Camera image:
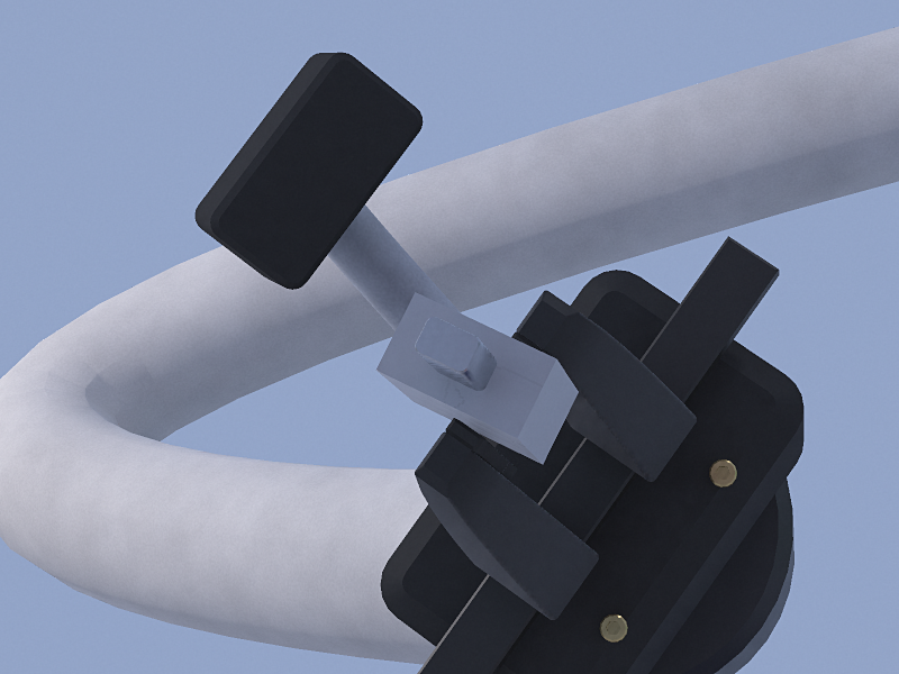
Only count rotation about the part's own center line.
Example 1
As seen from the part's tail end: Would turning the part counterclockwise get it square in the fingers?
Yes
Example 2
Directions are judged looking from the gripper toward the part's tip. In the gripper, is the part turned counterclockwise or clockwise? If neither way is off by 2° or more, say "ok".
Clockwise
